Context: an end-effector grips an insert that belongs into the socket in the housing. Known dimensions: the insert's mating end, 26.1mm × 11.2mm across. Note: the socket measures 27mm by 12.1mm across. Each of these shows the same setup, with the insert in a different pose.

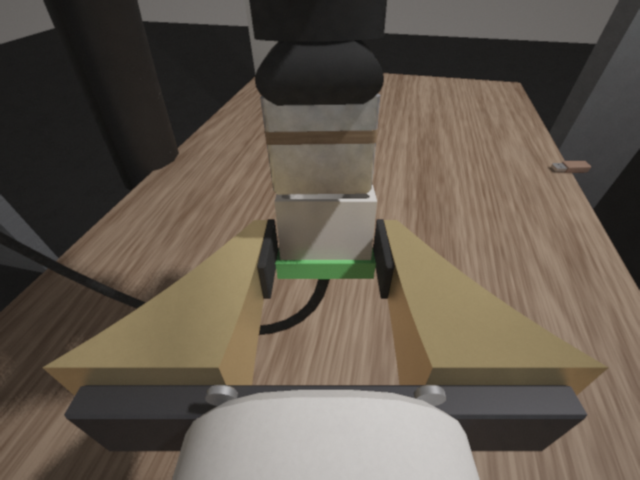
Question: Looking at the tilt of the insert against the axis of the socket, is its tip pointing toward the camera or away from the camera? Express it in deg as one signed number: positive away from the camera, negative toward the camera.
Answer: 5
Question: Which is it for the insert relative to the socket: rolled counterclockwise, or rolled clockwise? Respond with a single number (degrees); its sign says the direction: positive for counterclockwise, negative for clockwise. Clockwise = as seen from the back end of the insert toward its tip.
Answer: 0
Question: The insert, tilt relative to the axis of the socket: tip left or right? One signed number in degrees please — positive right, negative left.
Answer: 1
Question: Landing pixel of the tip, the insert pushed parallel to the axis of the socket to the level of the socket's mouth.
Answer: (322, 205)
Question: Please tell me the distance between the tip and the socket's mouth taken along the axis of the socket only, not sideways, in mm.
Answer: 6.9 mm

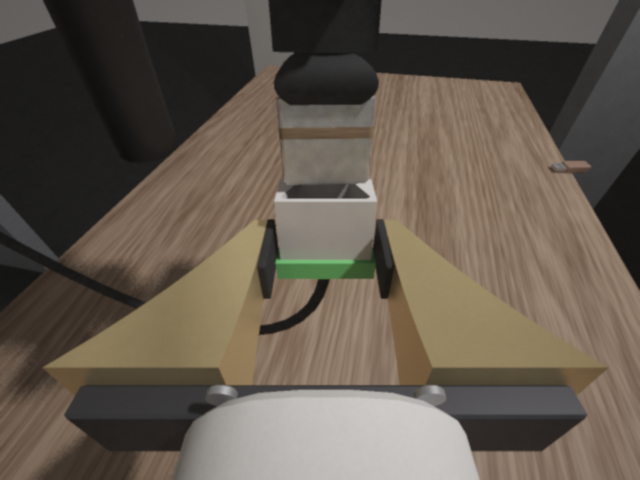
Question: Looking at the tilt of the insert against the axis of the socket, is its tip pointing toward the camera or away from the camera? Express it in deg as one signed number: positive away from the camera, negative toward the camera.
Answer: 0
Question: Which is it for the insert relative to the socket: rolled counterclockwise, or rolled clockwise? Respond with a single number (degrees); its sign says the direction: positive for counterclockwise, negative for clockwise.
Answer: 2
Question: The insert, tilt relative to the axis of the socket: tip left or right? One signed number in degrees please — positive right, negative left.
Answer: 0
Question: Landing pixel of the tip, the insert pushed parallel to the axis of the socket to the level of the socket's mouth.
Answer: (325, 185)
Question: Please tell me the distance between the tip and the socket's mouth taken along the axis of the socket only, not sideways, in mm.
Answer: 3.0 mm

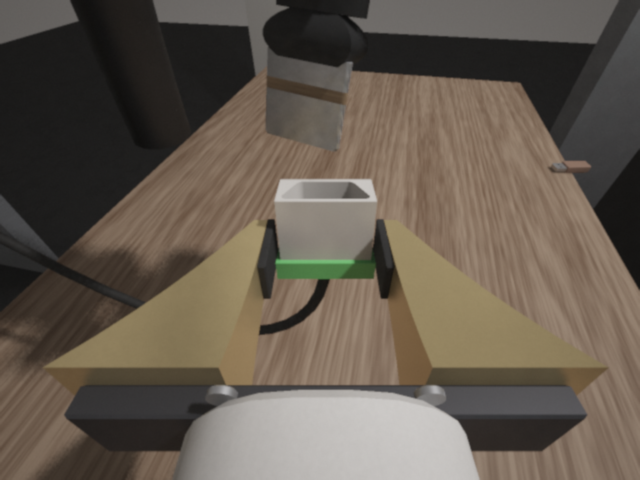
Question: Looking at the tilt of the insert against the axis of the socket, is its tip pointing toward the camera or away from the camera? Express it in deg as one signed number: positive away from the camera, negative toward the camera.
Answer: -1
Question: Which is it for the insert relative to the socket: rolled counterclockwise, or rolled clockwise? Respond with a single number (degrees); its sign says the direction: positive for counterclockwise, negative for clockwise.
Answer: -23
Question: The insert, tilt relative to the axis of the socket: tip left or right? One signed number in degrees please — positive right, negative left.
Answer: -8
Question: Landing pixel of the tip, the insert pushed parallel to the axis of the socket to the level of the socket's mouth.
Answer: (308, 171)
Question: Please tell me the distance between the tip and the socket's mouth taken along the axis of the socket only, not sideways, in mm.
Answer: 11.5 mm

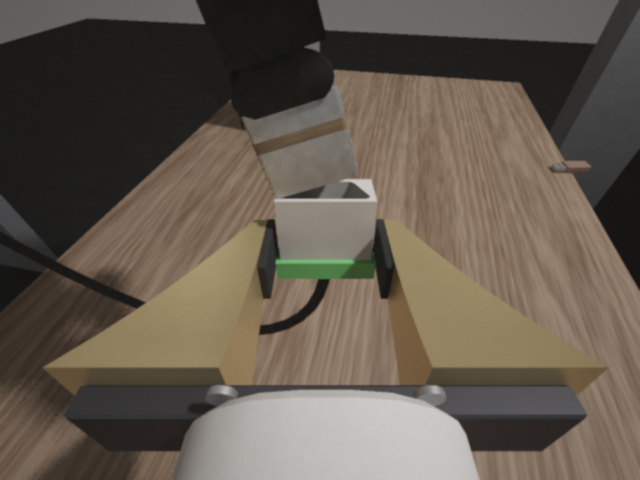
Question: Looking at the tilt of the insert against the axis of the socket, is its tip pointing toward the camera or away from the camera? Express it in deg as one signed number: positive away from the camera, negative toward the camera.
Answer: -2
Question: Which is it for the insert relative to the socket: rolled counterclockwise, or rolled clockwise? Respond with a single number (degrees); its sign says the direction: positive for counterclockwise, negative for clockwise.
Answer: 1
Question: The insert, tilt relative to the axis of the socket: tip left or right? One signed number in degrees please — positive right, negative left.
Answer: 16
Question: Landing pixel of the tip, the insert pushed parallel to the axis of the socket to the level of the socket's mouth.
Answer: (316, 190)
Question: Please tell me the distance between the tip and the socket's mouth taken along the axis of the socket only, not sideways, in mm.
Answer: 3.5 mm

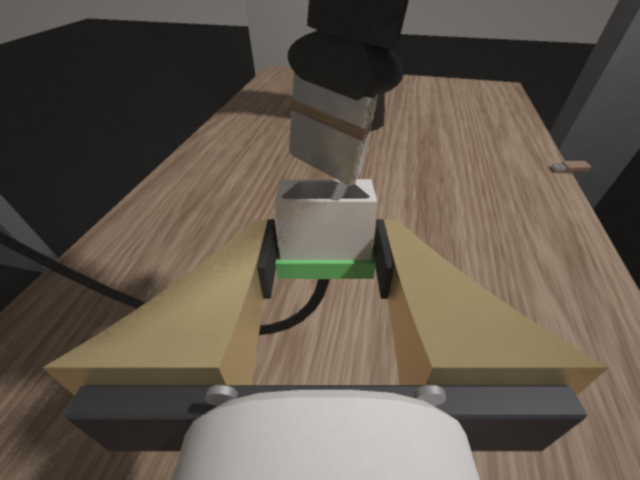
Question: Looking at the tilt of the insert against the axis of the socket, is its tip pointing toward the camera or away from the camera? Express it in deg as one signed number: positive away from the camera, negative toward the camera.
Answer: 4
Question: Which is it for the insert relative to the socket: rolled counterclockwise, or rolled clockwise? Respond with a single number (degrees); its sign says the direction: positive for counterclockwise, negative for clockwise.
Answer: -40
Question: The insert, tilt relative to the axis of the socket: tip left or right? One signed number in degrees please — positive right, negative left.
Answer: -8
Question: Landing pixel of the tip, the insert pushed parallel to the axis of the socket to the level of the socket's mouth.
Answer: (329, 184)
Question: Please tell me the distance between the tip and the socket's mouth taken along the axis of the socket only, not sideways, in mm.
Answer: 6.8 mm

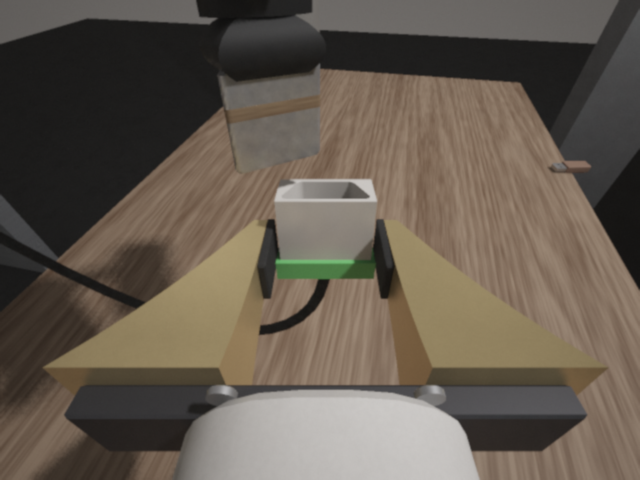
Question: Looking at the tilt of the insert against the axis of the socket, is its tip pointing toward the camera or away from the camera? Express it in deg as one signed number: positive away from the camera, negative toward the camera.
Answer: 5
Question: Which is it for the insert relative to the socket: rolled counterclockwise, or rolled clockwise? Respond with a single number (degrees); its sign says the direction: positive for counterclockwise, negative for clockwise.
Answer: 31
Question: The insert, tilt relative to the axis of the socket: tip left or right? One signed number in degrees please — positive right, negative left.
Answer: 0
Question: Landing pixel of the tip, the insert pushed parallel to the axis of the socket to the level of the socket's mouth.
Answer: (277, 189)
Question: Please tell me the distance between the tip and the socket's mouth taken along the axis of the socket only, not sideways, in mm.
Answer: 10.8 mm

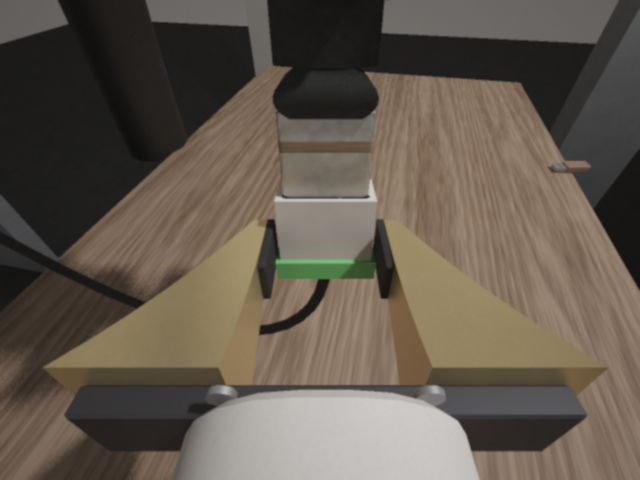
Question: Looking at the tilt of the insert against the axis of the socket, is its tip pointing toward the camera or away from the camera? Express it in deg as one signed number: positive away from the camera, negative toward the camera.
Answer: 0
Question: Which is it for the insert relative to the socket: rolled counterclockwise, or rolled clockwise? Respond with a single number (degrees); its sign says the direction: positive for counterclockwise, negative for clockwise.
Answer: 0
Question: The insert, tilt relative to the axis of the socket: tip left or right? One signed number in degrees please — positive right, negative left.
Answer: 0
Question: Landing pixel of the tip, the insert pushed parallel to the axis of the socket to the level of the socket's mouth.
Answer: (325, 189)
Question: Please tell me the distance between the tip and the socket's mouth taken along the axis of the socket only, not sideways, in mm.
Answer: 0.2 mm
